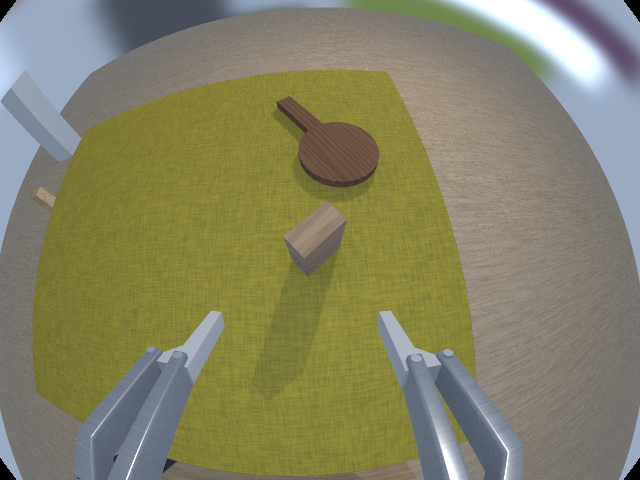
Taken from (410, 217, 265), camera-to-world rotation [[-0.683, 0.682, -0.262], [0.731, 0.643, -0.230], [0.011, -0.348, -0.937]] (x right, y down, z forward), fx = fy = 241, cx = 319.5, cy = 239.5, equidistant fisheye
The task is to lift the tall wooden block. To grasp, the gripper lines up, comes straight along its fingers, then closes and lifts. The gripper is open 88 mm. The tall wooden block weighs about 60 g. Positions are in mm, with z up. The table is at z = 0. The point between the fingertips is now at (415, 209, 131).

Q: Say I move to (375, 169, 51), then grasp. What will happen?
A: It slips out as the fingers close.

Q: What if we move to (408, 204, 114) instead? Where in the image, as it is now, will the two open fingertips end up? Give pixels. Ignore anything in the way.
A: (235, 307) and (373, 306)

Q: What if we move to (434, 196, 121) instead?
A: (196, 324) and (337, 329)

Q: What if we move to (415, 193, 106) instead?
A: (222, 302) and (351, 303)

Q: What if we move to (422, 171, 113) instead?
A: (193, 286) and (320, 288)

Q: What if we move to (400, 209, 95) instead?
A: (256, 306) and (379, 304)

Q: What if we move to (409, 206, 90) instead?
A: (246, 312) and (366, 311)

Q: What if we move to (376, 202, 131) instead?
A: (262, 265) and (409, 262)

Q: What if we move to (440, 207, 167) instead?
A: (159, 347) and (356, 360)
